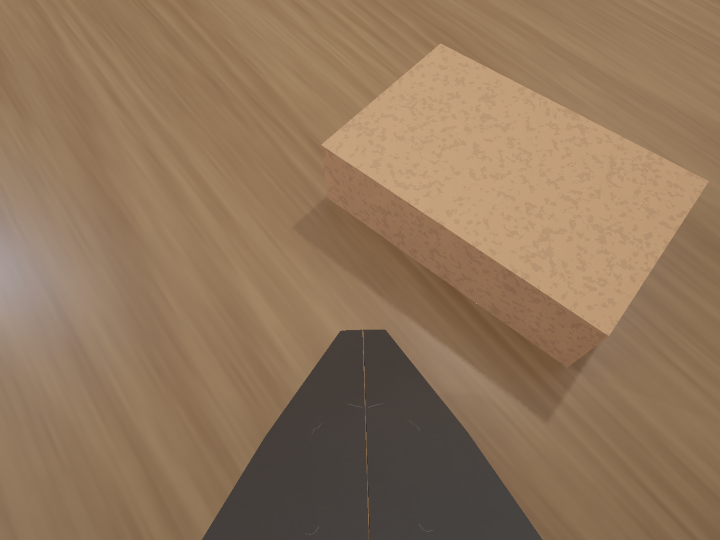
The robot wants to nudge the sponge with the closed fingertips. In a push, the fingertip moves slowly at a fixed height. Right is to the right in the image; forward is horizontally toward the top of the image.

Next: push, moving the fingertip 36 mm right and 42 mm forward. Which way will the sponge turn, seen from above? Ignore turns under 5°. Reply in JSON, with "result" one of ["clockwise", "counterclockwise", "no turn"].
{"result": "no turn"}

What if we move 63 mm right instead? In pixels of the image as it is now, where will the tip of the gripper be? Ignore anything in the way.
(574, 334)
